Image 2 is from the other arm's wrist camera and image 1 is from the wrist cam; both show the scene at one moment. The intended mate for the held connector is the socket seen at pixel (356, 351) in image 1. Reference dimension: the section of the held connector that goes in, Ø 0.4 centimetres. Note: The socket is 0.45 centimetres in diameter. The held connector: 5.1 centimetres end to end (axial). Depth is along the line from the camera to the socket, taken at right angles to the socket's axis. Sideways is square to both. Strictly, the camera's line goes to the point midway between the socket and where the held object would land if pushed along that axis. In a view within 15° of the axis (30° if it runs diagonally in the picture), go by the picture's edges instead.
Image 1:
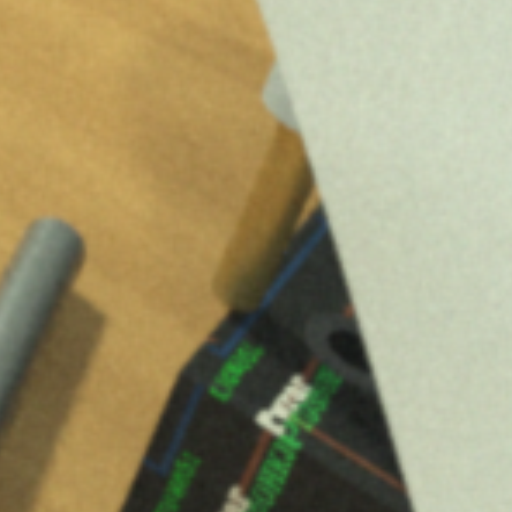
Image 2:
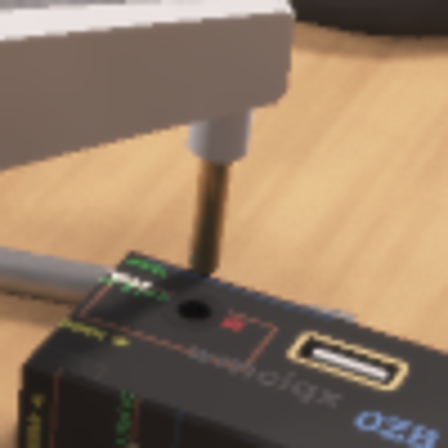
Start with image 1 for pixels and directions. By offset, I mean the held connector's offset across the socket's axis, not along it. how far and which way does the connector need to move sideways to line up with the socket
9.5 mm right

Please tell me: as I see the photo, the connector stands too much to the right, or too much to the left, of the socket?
Too much to the left

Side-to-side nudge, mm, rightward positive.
9.5 mm
